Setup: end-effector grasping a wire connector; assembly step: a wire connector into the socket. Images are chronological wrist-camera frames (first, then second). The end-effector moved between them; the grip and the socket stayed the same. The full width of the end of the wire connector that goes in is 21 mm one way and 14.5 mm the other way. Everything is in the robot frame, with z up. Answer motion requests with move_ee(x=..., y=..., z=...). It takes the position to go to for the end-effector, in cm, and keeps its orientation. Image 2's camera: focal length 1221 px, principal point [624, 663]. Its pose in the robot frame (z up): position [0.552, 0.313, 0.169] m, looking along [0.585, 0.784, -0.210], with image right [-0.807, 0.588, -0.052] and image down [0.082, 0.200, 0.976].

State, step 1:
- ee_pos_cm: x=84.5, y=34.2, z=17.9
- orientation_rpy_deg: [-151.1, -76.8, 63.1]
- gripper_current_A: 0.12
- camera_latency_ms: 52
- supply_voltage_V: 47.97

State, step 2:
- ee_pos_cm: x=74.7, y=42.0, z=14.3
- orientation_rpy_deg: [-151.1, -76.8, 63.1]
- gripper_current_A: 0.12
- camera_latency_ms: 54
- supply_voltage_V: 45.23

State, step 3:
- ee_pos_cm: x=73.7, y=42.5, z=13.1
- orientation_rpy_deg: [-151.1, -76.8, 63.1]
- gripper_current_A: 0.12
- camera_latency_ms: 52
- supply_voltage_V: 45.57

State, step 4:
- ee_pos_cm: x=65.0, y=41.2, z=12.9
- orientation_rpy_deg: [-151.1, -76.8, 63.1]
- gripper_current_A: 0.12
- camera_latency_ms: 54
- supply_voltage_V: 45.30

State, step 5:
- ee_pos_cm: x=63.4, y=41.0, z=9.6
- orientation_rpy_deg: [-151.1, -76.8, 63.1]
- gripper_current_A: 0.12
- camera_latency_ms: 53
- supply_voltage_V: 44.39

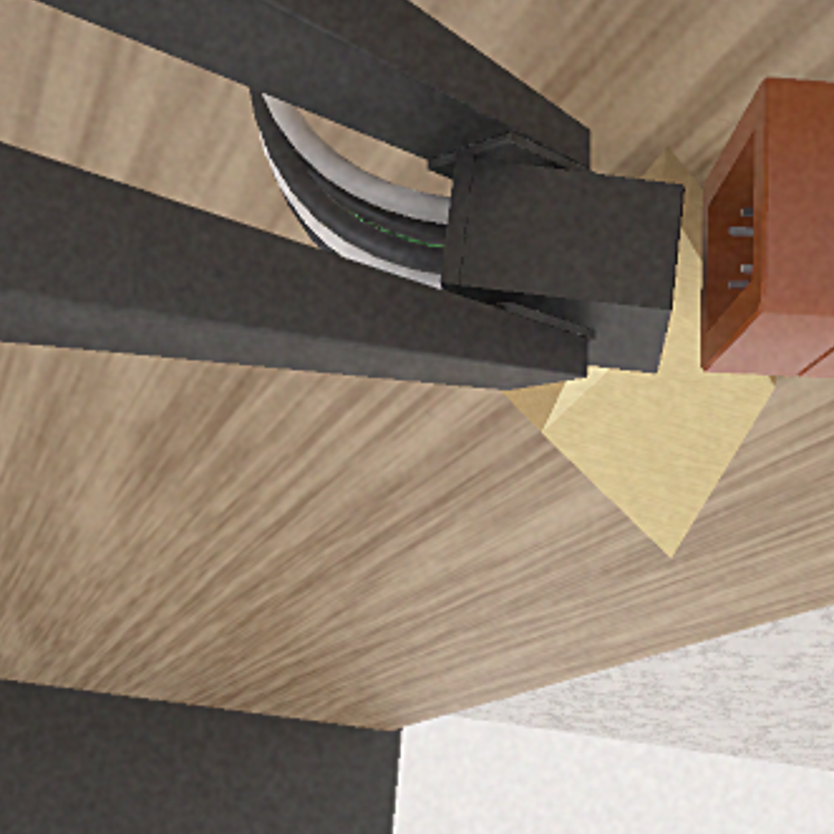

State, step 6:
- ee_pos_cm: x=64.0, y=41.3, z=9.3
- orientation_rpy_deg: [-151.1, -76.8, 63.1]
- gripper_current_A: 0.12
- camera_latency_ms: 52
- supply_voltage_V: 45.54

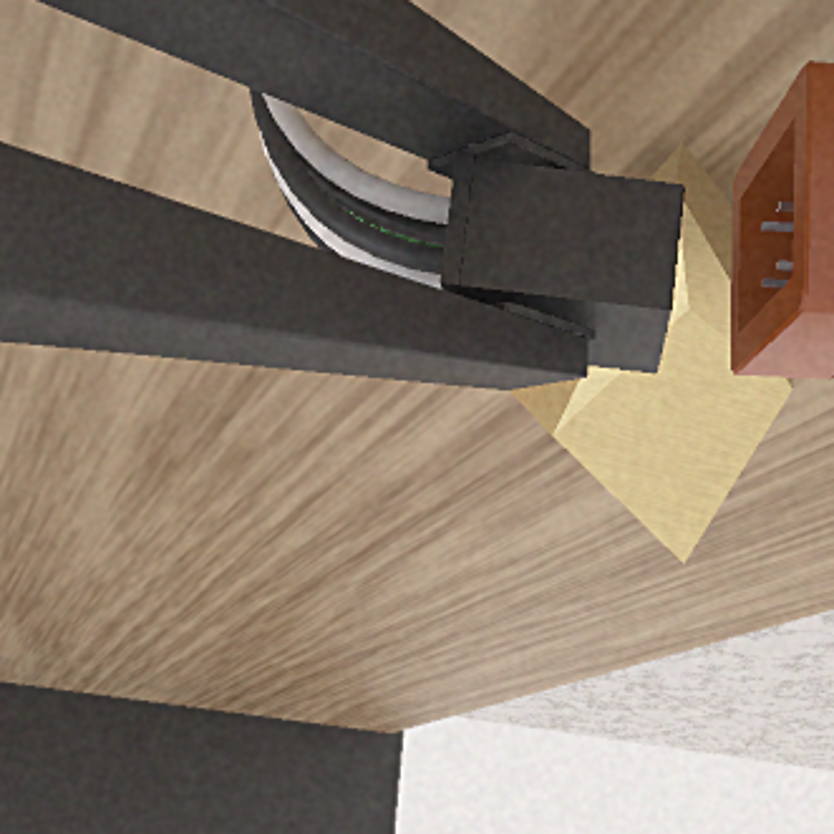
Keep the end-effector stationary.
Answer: move_ee(x=64.0, y=41.3, z=9.3)
